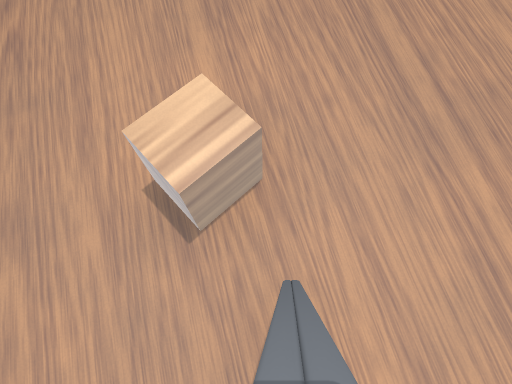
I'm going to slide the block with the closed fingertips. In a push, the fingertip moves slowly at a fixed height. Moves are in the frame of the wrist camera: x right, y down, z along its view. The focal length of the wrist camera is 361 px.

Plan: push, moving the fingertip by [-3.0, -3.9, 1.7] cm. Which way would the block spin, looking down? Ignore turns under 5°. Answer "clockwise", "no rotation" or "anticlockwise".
no rotation

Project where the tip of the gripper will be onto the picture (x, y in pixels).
[217, 187]

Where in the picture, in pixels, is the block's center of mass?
[201, 157]
